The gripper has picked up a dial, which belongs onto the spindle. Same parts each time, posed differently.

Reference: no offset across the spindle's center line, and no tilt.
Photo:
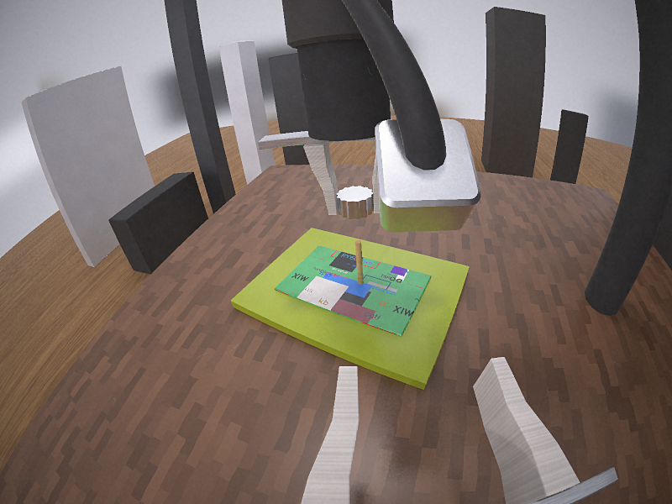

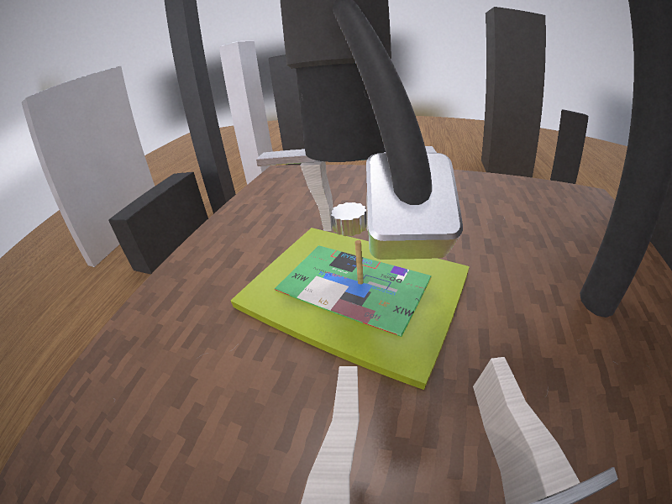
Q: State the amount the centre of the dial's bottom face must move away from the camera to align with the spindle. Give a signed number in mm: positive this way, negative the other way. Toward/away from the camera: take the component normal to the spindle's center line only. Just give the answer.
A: -0.5

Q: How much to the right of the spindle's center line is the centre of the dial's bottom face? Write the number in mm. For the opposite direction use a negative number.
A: -5.4

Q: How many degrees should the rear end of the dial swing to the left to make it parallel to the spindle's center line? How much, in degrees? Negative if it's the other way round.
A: -2
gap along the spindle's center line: 15.2 mm

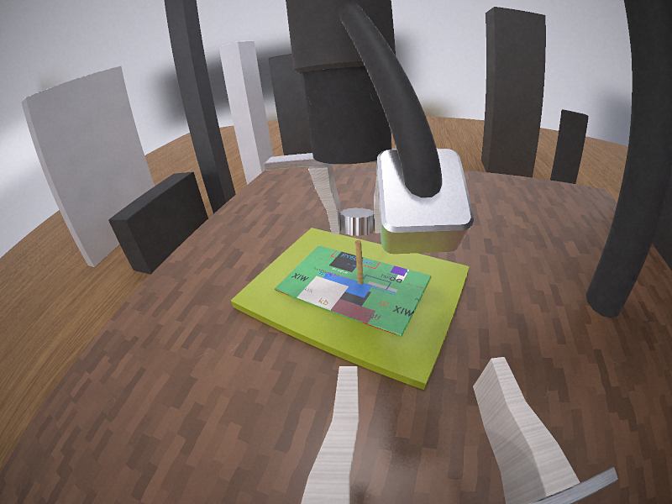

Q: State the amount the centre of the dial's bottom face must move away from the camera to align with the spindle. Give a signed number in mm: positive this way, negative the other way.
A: 0.1

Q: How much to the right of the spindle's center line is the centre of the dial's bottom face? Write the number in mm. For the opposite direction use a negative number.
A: 0.0

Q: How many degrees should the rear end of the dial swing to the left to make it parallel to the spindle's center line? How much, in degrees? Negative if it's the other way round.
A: 4
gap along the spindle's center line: 11.9 mm
